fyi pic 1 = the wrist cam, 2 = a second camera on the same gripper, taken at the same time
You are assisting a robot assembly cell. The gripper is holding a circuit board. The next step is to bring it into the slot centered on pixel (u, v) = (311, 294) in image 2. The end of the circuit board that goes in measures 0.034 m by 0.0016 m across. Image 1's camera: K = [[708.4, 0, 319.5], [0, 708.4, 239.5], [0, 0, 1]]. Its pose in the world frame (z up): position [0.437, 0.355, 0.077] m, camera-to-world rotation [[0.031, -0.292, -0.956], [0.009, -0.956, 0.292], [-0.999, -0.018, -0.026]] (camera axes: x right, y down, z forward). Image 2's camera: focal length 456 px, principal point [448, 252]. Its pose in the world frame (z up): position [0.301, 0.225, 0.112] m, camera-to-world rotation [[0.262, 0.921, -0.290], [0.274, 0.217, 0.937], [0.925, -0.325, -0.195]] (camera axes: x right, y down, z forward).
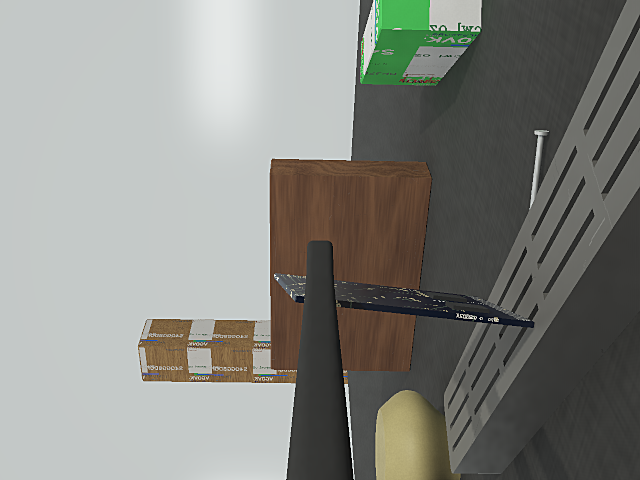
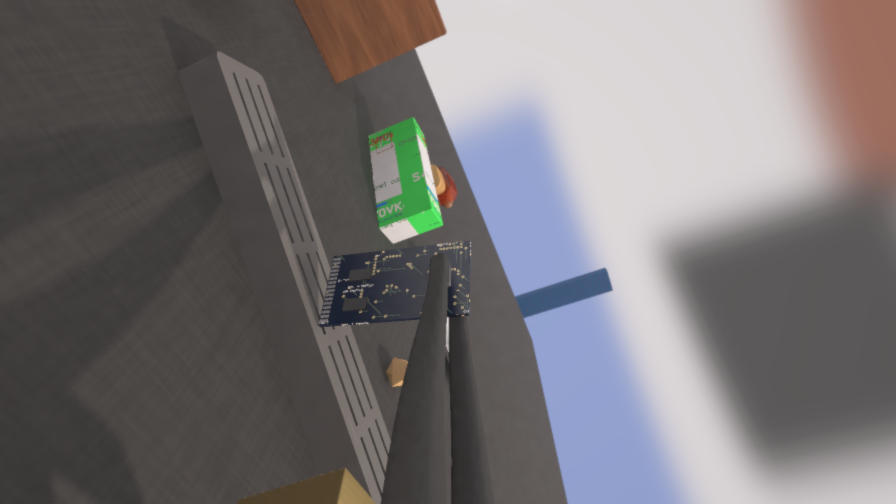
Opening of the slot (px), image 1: [519, 337]
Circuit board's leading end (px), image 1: [503, 311]
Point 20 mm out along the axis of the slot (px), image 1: [445, 336]
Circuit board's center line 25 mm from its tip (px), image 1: [417, 301]
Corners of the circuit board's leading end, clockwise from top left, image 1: [477, 296], [535, 321], [534, 328], [476, 301]
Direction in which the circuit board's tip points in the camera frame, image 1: [0.97, 0.12, 0.22]
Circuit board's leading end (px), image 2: [326, 290]
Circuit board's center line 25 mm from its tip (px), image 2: [382, 284]
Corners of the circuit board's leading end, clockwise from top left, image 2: [333, 256], [335, 258], [319, 327], [317, 325]
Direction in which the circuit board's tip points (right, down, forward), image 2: [-0.97, 0.11, 0.21]
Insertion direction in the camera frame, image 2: [-0.93, 0.32, 0.20]
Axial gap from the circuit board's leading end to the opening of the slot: 3.3 mm
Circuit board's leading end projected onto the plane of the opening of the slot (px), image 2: [320, 292]
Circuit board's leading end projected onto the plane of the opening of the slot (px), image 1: [515, 311]
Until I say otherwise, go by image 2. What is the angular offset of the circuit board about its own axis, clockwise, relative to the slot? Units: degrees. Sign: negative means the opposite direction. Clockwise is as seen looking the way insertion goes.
40
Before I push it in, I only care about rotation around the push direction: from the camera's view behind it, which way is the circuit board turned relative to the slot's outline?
Clockwise
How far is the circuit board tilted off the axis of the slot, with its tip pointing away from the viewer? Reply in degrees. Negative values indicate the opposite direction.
1
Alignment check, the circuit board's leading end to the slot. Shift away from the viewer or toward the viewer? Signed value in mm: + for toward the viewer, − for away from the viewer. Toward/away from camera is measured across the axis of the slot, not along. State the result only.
7.6
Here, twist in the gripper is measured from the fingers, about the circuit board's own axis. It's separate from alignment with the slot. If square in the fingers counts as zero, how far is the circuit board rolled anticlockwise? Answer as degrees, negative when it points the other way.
22
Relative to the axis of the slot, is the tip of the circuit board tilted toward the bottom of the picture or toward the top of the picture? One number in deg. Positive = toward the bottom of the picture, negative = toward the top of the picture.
-13
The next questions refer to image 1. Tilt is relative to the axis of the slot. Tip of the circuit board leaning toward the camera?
No
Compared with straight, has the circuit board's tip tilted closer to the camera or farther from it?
Farther from the camera.
